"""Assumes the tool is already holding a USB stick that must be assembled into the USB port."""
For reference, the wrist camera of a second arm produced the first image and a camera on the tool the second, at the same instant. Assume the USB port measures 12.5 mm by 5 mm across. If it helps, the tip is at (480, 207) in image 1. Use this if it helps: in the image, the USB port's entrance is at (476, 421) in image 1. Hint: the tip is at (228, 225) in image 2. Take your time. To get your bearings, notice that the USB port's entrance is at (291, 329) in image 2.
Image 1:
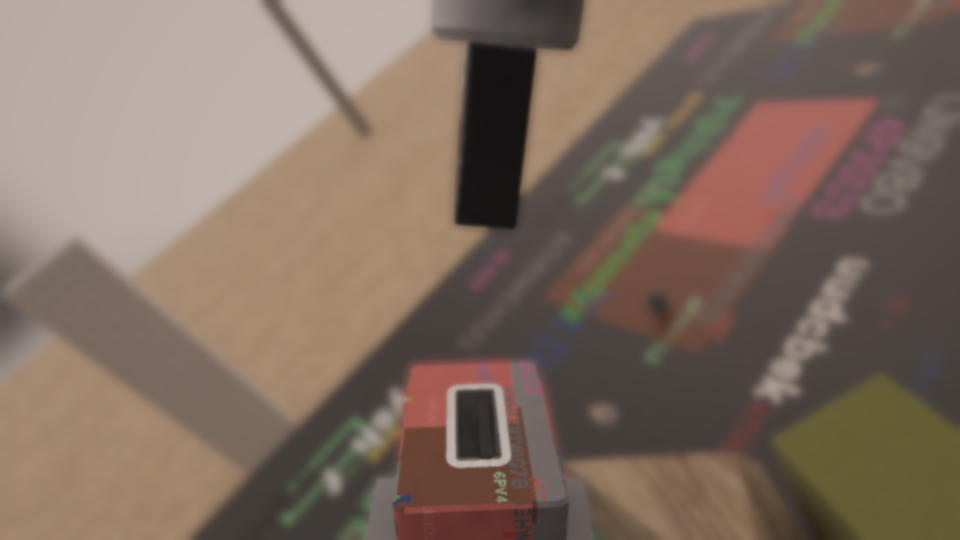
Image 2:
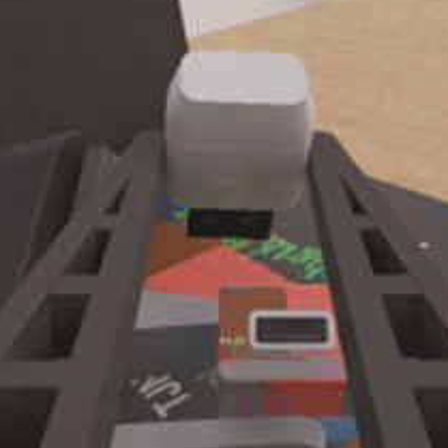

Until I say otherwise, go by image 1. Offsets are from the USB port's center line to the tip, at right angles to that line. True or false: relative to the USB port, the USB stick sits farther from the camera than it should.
False
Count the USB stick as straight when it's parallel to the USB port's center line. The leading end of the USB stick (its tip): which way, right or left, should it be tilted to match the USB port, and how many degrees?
Right, 6°
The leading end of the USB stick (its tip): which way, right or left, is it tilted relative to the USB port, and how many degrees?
Left, 6°
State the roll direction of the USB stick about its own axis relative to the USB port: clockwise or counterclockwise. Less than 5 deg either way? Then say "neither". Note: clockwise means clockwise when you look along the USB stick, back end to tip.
neither
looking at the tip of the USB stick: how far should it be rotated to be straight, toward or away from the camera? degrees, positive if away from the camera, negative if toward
+4°
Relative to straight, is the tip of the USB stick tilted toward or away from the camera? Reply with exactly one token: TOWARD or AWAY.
TOWARD
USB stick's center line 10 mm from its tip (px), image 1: (493, 74)
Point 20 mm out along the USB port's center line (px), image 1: (473, 264)
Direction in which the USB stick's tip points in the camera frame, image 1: [-0.09, 0.94, 0.34]
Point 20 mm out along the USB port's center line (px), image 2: (297, 261)
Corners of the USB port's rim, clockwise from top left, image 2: (254, 316), (327, 316), (329, 343), (255, 343)
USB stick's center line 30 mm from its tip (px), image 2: (241, 97)
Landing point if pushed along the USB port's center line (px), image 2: (229, 332)
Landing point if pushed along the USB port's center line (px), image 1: (485, 492)
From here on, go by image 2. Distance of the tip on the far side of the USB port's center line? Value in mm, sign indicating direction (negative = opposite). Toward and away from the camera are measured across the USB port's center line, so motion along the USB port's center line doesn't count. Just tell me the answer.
-1.1
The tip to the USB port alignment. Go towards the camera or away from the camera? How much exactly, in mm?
Away, 1.1 mm
